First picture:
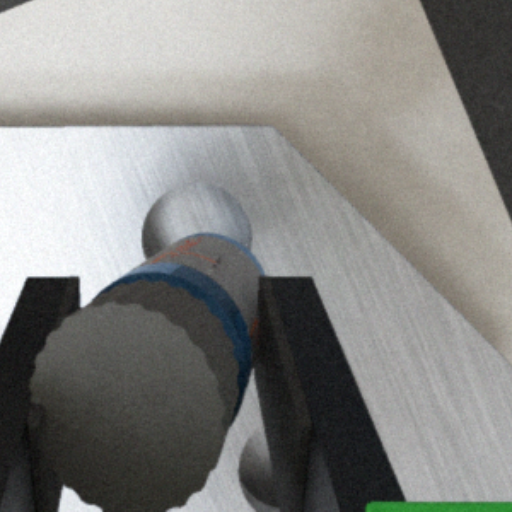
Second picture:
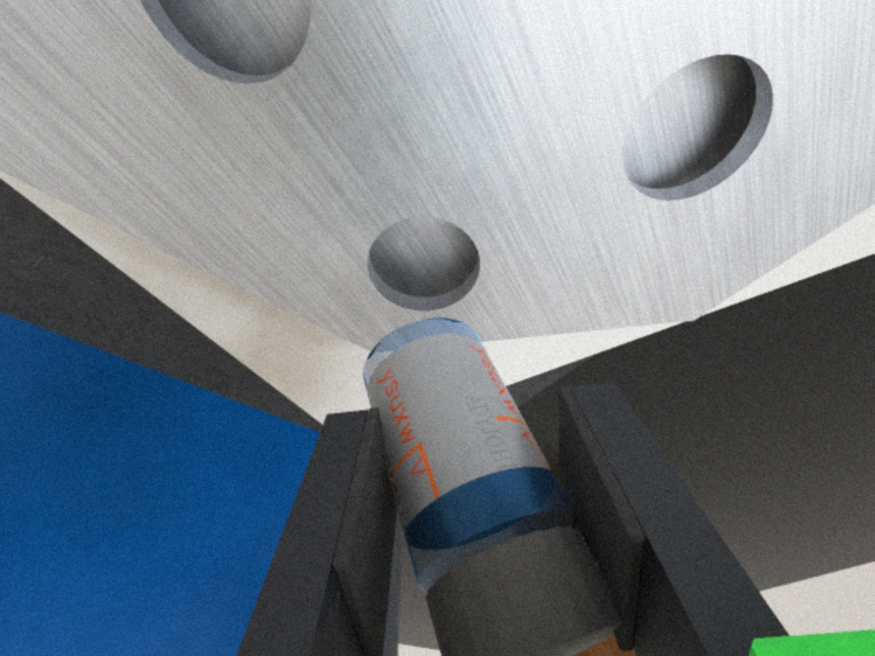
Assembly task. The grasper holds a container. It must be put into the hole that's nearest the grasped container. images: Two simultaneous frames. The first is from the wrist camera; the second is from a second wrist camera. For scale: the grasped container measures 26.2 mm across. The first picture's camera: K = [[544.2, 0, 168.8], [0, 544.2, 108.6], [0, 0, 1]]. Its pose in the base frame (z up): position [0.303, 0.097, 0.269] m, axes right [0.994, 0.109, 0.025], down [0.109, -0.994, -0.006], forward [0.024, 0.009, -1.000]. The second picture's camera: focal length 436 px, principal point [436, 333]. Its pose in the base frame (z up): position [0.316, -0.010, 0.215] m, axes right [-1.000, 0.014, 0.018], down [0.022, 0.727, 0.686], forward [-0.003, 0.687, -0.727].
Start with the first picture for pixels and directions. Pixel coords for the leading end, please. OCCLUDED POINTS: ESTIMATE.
[210, 292]
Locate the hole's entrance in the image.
[196, 238]
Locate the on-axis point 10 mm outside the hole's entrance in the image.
[199, 247]
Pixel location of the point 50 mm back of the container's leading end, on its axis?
[138, 386]
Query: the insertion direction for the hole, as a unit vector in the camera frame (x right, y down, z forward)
[-0.02, 0.01, 1.00]
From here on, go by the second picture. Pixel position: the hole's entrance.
[423, 268]
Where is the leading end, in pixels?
[420, 357]
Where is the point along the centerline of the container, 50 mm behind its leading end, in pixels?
[521, 610]
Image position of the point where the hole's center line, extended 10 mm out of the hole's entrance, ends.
[423, 289]
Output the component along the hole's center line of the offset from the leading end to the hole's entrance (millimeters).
37.9 mm
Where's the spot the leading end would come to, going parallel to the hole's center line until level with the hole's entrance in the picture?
[421, 259]
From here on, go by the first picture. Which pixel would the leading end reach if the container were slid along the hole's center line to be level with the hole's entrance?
[197, 248]
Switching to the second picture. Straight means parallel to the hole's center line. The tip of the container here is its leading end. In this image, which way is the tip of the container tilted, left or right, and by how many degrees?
Left, 17.0 degrees
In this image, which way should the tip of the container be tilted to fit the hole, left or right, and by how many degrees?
Right, 17.0 degrees
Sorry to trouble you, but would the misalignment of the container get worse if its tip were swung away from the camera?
No
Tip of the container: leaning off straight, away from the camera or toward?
Toward
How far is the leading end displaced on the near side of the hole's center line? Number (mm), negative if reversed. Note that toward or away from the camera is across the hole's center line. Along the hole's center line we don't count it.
2.9
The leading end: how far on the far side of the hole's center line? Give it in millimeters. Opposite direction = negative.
-2.9
